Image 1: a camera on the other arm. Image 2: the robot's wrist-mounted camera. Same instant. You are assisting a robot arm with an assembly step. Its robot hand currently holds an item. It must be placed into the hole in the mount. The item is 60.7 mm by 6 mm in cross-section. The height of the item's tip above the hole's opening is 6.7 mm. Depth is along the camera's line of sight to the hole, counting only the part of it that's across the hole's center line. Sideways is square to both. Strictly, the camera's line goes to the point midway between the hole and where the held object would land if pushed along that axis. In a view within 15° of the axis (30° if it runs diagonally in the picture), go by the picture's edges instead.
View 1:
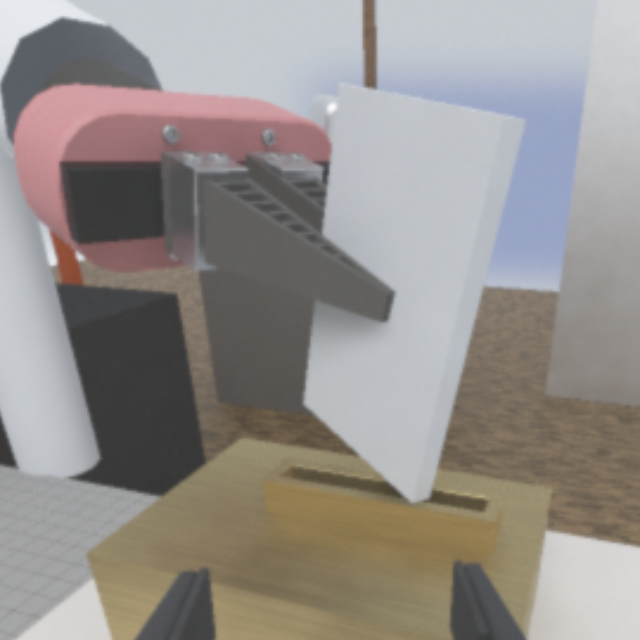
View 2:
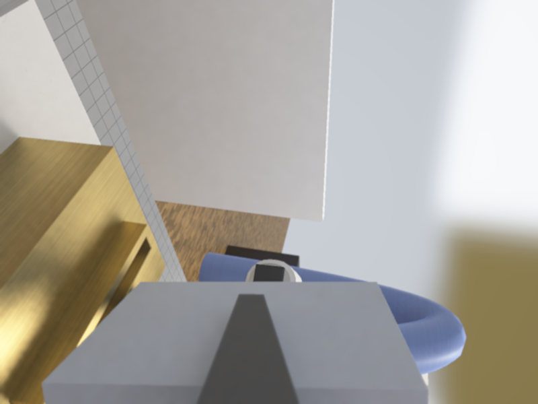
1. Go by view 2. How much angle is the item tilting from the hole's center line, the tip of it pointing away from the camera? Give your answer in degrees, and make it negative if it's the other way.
-4
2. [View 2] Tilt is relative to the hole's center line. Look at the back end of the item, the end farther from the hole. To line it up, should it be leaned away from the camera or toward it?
Toward it
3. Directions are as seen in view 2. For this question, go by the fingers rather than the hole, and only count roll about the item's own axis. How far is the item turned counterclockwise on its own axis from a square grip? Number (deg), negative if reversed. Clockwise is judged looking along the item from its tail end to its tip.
-10
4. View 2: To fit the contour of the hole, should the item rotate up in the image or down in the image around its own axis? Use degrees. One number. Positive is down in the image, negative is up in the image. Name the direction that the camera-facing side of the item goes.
+35
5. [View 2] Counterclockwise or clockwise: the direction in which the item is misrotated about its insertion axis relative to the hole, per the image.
clockwise
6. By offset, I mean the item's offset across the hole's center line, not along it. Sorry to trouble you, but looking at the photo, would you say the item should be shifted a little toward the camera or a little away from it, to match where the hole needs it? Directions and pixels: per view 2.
away
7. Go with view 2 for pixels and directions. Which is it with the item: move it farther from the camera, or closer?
Move it farther from the camera, 12.9 mm.
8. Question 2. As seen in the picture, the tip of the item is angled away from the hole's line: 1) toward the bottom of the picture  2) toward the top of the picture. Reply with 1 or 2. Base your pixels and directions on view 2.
1
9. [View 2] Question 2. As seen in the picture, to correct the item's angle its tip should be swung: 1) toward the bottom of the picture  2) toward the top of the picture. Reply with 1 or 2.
2
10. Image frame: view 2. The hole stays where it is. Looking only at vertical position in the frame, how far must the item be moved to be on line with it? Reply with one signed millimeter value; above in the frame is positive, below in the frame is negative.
+5.9 mm
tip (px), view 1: (360, 447)
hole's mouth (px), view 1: (381, 486)
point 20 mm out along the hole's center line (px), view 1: (380, 423)
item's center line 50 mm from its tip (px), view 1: (388, 282)
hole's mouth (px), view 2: (111, 311)
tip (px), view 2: (103, 328)
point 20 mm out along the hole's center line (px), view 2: (162, 321)
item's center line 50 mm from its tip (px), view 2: (260, 330)
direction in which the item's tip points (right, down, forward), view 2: [-1.00, 0.02, 0.07]
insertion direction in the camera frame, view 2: [-0.97, -0.12, 0.20]
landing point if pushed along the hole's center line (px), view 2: (84, 325)
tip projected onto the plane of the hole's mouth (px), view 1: (360, 466)
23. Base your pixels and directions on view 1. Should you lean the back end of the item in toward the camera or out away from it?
away
